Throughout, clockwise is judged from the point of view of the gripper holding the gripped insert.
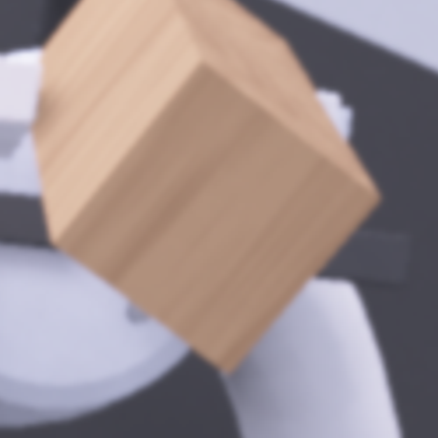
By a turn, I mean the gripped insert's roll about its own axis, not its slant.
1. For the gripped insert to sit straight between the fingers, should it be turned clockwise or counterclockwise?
Clockwise
